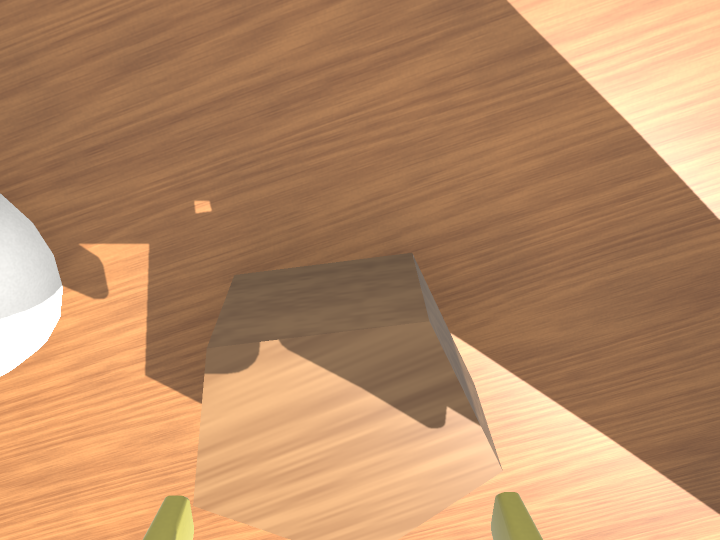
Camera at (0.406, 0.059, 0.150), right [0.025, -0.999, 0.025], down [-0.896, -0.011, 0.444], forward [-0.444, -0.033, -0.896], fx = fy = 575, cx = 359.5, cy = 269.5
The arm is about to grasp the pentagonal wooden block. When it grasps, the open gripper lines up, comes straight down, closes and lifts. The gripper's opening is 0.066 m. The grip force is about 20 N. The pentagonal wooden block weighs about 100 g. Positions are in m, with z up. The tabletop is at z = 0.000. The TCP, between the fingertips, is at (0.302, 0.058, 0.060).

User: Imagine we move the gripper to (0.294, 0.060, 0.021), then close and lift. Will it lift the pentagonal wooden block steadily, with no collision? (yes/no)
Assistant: no
